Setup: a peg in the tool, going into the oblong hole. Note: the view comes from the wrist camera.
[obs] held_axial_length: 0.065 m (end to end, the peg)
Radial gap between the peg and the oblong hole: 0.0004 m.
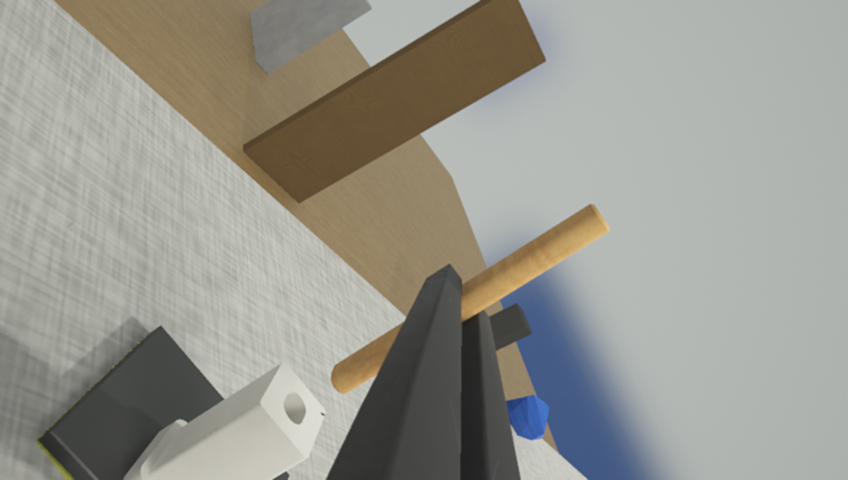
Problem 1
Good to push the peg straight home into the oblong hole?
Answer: Yes. It's lined up and straight, so guide it straight in.

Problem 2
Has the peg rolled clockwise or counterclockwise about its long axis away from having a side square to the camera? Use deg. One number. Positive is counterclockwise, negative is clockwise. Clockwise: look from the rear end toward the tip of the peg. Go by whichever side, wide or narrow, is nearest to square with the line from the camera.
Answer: 18

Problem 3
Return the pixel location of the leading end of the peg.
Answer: (338, 380)

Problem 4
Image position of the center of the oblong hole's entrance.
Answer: (295, 407)

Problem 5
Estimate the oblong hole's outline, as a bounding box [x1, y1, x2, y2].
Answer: [283, 390, 306, 424]

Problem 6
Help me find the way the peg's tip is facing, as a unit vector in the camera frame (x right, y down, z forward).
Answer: [-0.81, 0.54, 0.24]

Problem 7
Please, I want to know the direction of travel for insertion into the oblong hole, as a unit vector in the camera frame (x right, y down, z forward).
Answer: [-0.81, 0.53, 0.23]

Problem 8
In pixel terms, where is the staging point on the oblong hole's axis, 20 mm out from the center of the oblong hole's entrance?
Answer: (368, 362)

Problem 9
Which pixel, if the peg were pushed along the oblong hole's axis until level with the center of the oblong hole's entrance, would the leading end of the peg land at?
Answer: (295, 407)

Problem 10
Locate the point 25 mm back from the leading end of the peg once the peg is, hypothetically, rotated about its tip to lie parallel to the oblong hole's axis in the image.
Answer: (433, 320)
